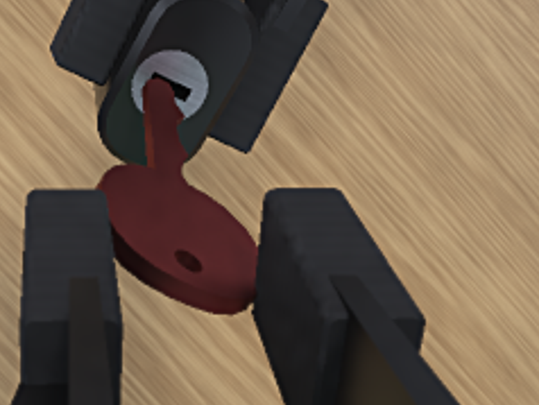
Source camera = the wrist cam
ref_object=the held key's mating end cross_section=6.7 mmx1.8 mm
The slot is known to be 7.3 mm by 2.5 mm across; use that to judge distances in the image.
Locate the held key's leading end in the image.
[161, 85]
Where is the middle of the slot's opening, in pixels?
[169, 87]
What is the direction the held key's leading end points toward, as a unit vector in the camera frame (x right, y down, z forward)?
[0.02, -0.56, 0.83]
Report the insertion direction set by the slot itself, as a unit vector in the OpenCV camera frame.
[-0.01, -0.47, 0.88]
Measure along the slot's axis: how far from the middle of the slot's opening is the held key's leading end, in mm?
0.5 mm
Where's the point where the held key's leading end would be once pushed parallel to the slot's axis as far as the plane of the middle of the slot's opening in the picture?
[160, 84]
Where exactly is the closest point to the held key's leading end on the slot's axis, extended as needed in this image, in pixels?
[170, 88]
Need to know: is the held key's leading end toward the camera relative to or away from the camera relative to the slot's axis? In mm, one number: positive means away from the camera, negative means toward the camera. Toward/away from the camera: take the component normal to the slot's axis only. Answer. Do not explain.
-0.9
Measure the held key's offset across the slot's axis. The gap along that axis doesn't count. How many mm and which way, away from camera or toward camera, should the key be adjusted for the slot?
0.9 mm away from the camera.
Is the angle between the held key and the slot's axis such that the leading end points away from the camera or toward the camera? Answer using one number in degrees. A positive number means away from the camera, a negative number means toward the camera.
-5
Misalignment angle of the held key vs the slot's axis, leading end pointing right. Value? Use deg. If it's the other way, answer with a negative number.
3
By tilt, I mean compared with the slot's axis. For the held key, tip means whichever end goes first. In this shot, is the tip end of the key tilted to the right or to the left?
It's tilted to the right.
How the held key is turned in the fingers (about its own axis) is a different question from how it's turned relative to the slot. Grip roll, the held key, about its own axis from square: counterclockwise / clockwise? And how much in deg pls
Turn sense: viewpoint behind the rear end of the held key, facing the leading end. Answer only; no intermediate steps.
27° clockwise
